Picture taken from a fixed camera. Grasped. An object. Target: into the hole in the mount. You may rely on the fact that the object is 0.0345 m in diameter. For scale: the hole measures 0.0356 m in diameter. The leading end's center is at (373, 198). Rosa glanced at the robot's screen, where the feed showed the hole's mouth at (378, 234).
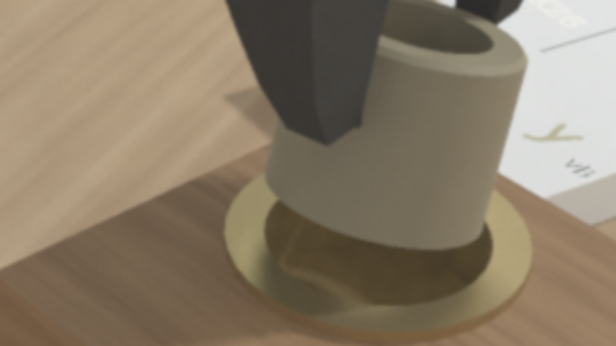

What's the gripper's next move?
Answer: Tilt the object's top 9° to the left and 13° toward the viewer, pivoting on its leading end. Move the object 1.3 mm to the right and 0.9 mm toward the viewer. Then push it straight in.
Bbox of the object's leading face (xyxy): [265, 151, 482, 249]
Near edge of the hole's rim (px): (372, 305)
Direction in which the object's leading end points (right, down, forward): [-0.24, 0.95, 0.21]
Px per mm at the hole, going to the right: 6.5
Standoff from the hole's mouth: 6.0 mm
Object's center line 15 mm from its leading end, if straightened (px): (381, 114)
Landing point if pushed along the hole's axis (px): (370, 230)
